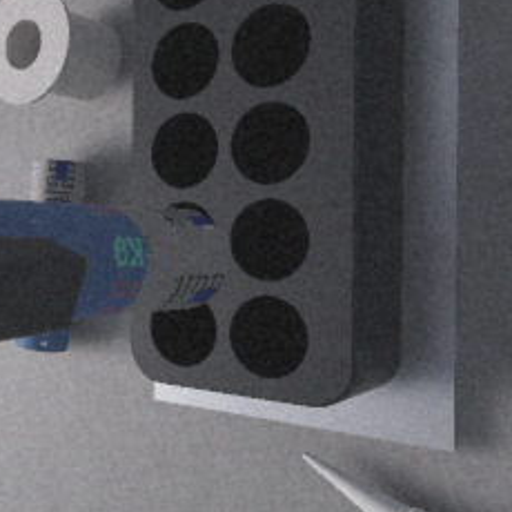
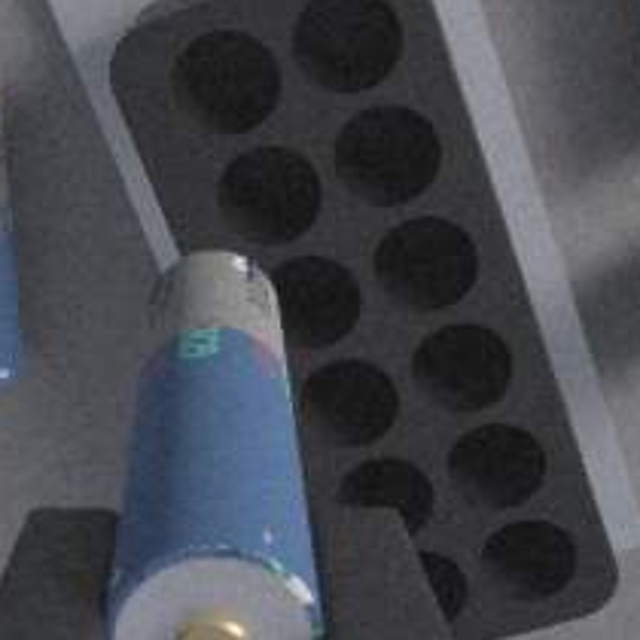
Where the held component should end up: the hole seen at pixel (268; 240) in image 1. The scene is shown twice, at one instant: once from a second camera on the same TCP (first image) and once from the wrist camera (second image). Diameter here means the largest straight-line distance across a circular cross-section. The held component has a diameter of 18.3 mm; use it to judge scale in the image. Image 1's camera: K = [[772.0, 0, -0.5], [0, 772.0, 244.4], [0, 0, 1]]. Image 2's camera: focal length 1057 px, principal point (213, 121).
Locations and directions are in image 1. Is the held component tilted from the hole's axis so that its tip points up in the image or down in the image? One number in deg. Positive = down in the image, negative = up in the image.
0.2
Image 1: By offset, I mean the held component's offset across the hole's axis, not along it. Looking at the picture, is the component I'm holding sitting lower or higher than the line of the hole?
lower
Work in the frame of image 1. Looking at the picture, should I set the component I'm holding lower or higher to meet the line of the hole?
higher
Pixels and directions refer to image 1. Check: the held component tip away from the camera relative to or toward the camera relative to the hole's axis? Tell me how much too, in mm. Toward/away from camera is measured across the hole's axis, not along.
Toward, 8 mm
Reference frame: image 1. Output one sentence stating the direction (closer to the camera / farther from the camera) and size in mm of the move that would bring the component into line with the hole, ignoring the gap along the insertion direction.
Move it 8 mm farther from the camera.
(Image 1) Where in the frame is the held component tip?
(184, 258)
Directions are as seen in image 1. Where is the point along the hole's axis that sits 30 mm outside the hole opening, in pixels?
(203, 239)
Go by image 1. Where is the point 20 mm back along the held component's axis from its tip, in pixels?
(116, 260)
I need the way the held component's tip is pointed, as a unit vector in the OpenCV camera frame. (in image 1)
[0.73, 0.00, 0.68]
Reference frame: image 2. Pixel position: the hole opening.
(269, 196)
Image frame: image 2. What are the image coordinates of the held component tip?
(213, 309)
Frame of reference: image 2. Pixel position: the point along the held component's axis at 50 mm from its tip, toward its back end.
(213, 530)
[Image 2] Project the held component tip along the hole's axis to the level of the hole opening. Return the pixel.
(224, 192)
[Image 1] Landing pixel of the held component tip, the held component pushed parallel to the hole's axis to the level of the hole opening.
(299, 255)
